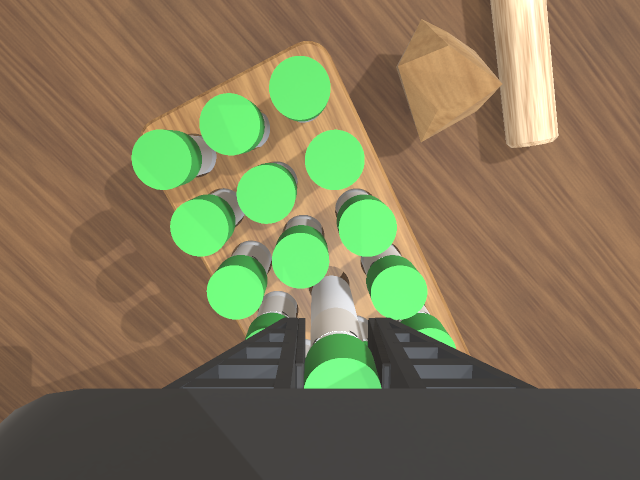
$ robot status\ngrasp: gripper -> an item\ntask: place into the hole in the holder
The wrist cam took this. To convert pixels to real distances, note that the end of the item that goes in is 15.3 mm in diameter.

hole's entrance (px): (329, 285)
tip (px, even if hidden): (331, 293)
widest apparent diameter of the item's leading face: 36 px
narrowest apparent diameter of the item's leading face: 34 px
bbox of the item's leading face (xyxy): [313, 276, 348, 310]
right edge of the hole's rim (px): (349, 283)
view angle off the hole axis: 18°
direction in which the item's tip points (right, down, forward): [0.00, -0.19, 0.98]
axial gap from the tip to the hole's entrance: 12.5 mm
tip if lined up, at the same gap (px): (330, 295)
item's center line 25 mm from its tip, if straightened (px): (333, 317)
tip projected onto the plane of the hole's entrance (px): (330, 284)
